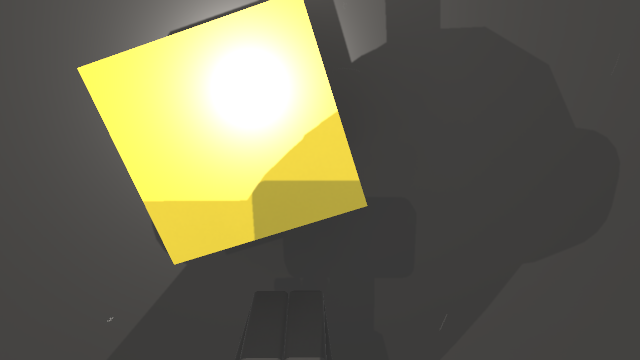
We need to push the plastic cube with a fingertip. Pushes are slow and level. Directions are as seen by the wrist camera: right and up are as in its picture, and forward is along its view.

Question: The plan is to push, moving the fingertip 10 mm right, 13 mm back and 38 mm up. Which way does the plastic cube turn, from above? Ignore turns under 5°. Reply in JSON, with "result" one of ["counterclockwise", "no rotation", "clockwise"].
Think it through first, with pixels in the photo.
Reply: The push goes from [289, 316] to [326, 178].
In the photo, it goes mostly up.
The center of mass is at [246, 118]. Projected to the push's height, it's at [239, 129].
The push's line passes right of the center of mass.
Pushing up, right of the center of mass, turns it counterclockwise.
Answer: {"result": "counterclockwise"}

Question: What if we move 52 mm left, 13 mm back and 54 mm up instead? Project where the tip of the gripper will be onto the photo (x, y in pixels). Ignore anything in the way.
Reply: [78, 116]

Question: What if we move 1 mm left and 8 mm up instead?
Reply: [284, 286]

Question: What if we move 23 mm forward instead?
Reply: [294, 295]

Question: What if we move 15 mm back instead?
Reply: [285, 333]

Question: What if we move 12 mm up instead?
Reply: [289, 274]
